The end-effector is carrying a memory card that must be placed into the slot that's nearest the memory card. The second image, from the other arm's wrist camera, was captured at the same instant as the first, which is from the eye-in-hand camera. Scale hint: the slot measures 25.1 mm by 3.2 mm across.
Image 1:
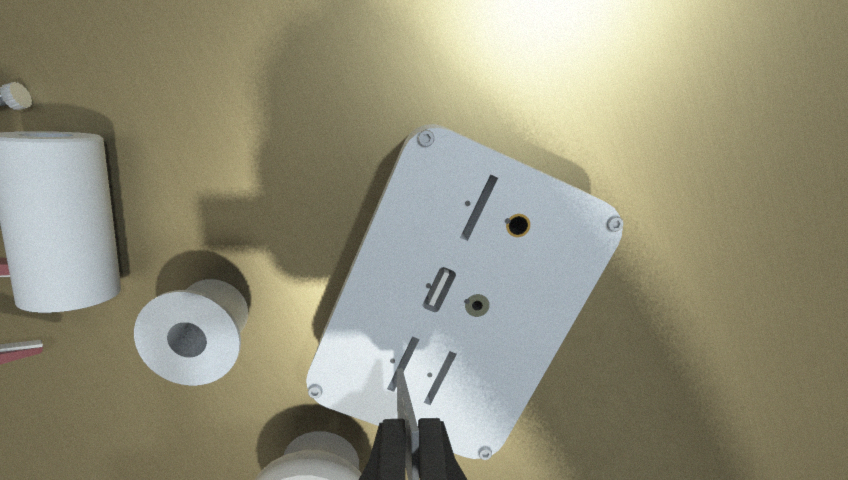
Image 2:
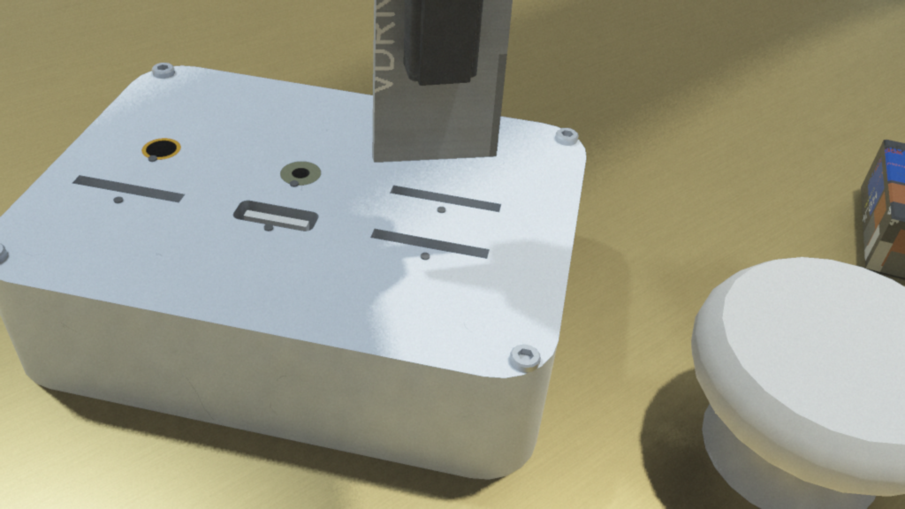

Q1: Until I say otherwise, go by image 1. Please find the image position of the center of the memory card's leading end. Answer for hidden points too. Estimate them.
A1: [399, 398]

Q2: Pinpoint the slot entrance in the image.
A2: [403, 364]

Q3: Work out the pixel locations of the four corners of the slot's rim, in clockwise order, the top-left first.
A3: [412, 336], [419, 339], [394, 391], [386, 389]

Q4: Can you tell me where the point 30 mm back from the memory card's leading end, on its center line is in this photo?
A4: [414, 461]

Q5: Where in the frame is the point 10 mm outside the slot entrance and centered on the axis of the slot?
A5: [402, 378]

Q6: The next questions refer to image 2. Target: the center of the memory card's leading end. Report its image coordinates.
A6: [435, 157]

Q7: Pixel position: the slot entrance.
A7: [429, 243]

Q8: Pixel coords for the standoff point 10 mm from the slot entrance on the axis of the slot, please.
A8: [431, 206]

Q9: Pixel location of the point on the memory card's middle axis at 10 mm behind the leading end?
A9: [437, 109]

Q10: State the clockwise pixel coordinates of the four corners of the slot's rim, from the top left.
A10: [374, 228], [489, 249], [487, 259], [370, 237]

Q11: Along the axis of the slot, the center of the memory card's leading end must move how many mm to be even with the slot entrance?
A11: 22.6 mm

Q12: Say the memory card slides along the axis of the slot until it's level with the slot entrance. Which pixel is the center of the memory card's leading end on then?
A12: [430, 246]

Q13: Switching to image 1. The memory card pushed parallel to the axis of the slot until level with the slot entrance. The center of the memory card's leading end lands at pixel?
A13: [400, 364]

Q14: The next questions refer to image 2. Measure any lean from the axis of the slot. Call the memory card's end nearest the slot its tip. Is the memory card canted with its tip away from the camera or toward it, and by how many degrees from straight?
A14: Tip toward the camera, 9°

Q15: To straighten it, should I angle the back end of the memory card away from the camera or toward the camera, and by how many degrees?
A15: Toward the camera, 9 degrees

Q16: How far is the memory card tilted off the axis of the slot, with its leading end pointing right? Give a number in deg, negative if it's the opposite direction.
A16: 0

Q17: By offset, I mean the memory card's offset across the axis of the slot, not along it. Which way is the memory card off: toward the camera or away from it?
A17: Toward the camera, 0.9 mm.

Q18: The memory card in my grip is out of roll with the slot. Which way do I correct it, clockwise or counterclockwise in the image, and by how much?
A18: Clockwise, by 24°.
